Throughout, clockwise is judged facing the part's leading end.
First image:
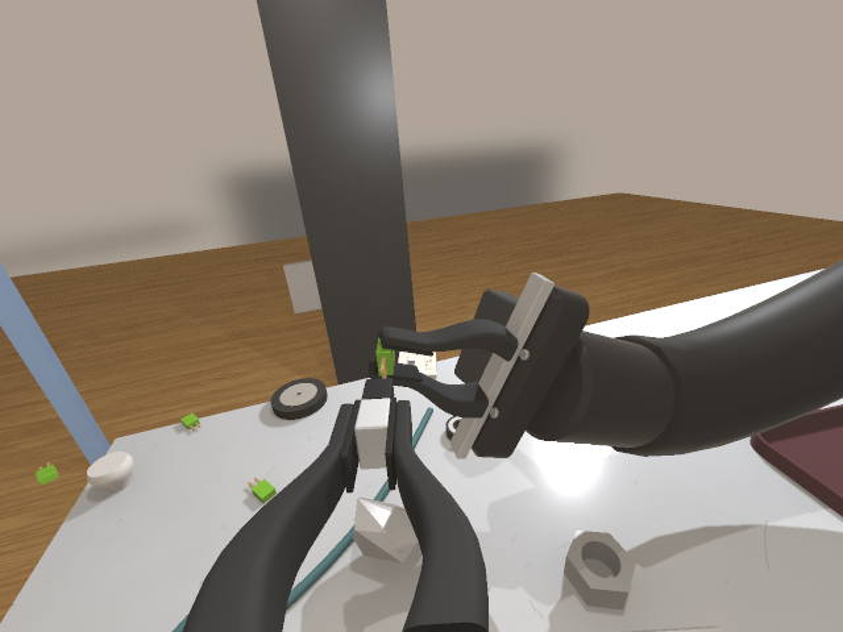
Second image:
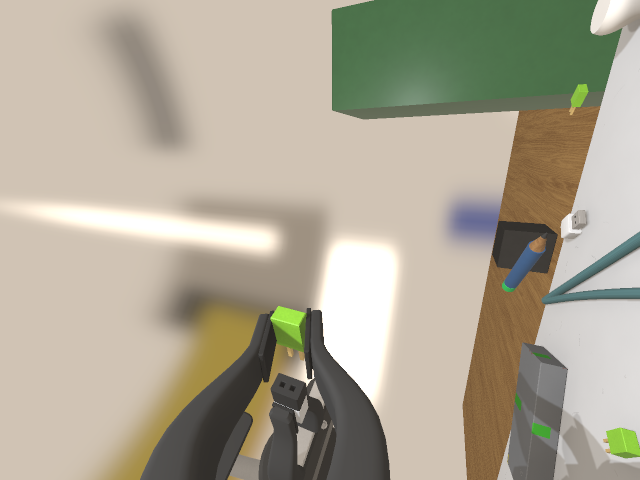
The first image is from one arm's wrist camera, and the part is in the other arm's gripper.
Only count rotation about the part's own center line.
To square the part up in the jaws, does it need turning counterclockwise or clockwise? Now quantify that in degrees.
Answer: Clockwise, 23°
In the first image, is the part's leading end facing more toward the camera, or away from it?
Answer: Toward
